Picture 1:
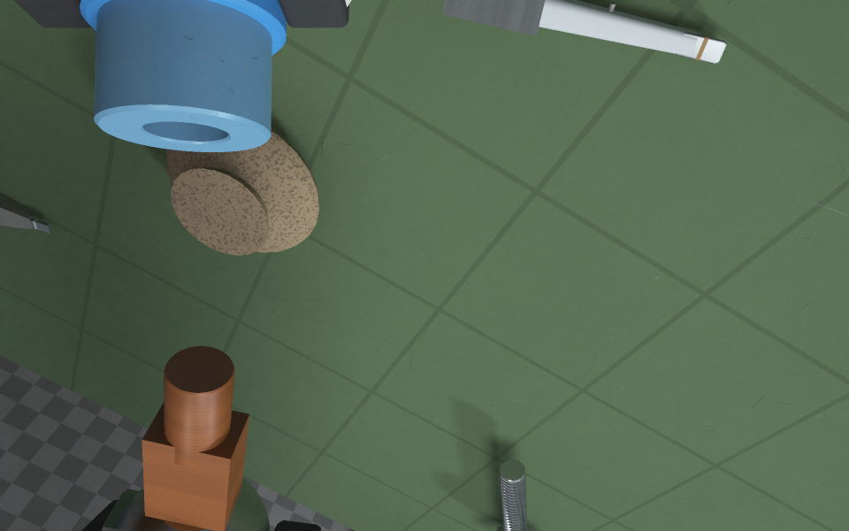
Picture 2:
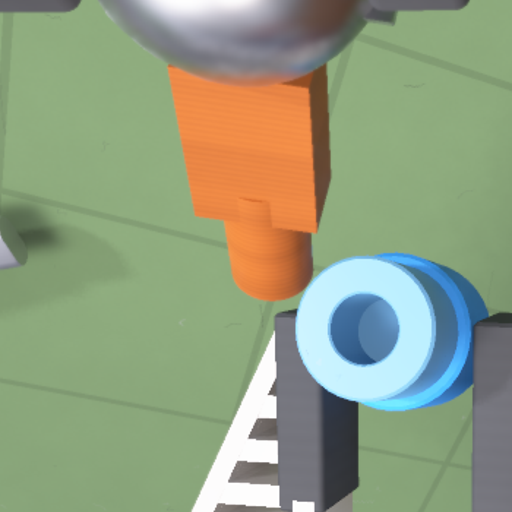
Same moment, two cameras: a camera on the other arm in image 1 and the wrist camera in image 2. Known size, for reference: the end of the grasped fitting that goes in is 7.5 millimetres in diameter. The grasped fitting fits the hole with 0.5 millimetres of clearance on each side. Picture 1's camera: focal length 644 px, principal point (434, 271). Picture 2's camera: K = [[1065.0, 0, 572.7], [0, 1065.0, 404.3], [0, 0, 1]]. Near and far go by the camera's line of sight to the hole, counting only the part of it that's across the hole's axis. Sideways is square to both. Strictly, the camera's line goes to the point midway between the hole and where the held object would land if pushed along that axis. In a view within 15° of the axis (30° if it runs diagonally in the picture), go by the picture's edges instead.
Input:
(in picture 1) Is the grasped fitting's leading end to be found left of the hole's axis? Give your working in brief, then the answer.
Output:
Leading end at (200, 368), hole at (186, 133)
Gap along the axis ≈ 25.2 mm
Pushed straight in, it lands at (204, 144)
Its miss has a component of 18.0 px right
Scale that way ≈ 9.76 px/mm
Offset = 18.0 / 9.76 = 1.8 mm
So: No
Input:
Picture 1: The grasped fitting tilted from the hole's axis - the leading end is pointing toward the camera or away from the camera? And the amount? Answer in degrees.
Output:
Toward, 41°
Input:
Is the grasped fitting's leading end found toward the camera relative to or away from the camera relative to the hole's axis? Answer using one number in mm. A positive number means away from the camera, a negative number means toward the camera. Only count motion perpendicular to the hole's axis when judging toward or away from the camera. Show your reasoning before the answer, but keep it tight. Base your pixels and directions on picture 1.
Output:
Picture 1: leading end at (200, 368), hole at (186, 133)
Picture 2: leading end at (273, 272), hole at (363, 328)
Let g be the gap along the axis, d the offset away from picture 1's camera, and s the offset to the right in picture 1
s ≈ 1.8 mm
In picture 1 it looks 25.4 mm out along the axis: 0.97 g + 0.24 d = 25.4
In picture 2 it looks -4.5 mm across the axis (down is positive): -0.95 d - 0.3 s = -4.5
Solving: g = 25.2 mm, d = 4.2 mm
So: 4.2
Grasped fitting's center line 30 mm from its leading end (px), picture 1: (194, 520)
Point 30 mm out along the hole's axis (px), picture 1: (180, 419)
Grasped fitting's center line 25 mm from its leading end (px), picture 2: (249, 52)
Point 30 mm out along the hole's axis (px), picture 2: (252, 317)
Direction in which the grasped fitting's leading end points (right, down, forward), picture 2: [-0.15, 0.57, 0.81]
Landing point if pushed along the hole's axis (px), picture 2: (363, 290)
